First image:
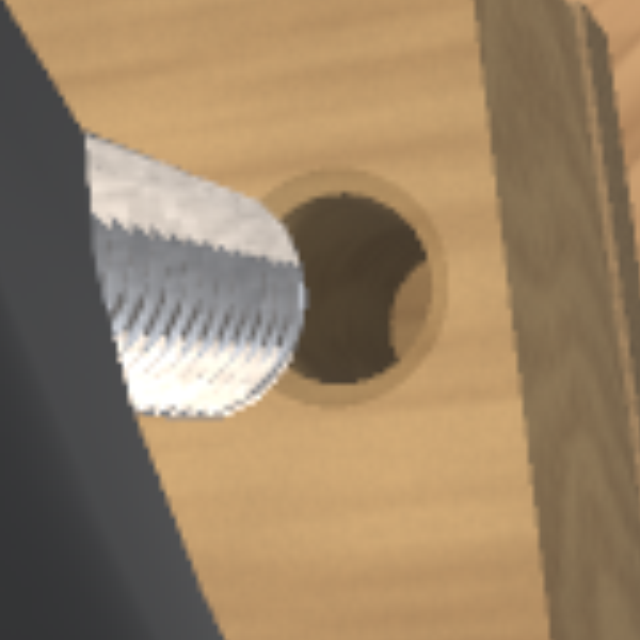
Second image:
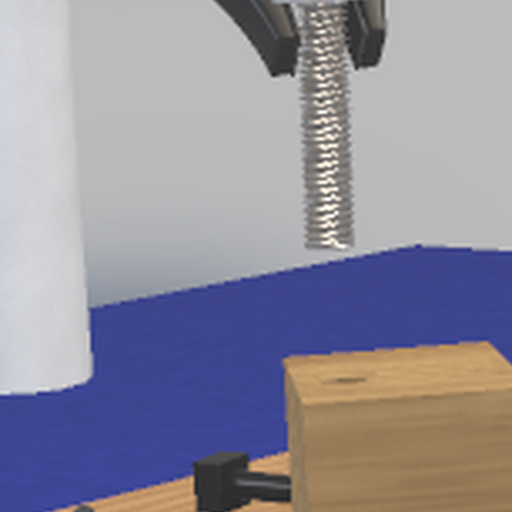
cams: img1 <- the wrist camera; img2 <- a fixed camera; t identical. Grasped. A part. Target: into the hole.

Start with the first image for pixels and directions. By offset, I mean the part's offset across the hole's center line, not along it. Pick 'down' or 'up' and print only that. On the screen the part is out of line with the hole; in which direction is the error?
down

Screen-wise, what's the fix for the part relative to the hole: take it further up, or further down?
Take it further up on the screen.

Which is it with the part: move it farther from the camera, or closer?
Move it farther from the camera, 3.4 mm.

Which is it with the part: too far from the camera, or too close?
Too close to the camera, 3.4 mm.

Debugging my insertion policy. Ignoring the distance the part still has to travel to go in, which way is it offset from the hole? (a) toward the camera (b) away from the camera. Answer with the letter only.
a
